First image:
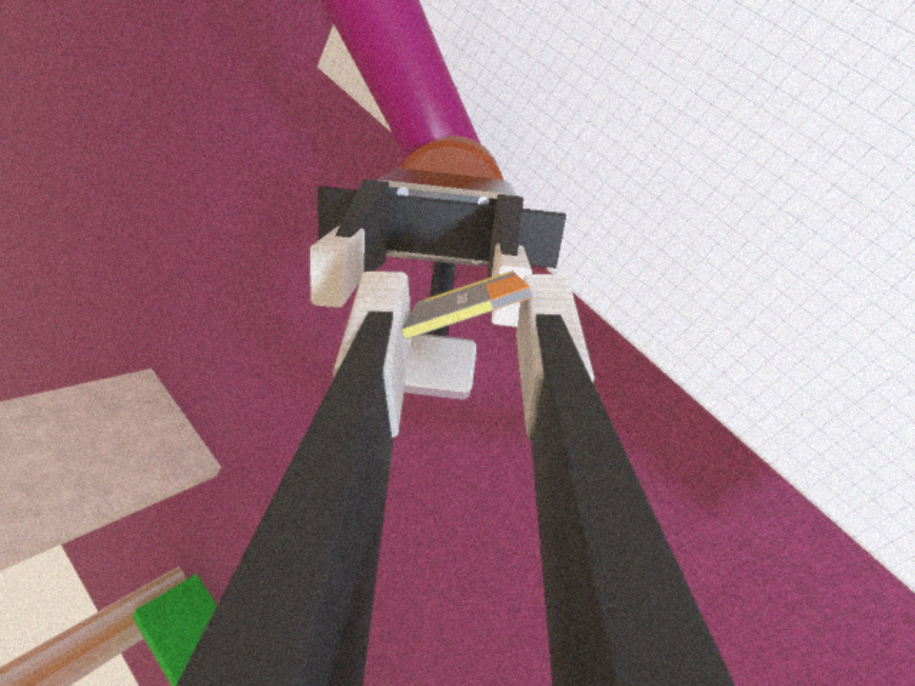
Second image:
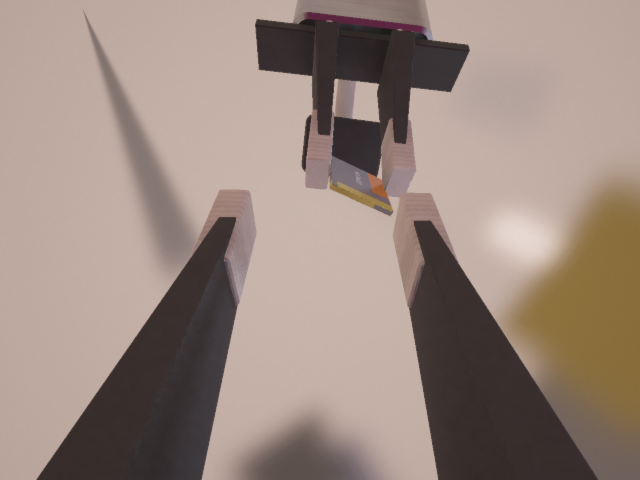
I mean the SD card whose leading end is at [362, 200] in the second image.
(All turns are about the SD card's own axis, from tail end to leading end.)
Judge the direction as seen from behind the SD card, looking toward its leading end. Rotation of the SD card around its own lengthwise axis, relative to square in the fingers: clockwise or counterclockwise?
counterclockwise

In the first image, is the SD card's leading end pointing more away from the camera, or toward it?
away

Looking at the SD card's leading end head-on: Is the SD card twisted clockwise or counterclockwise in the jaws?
clockwise
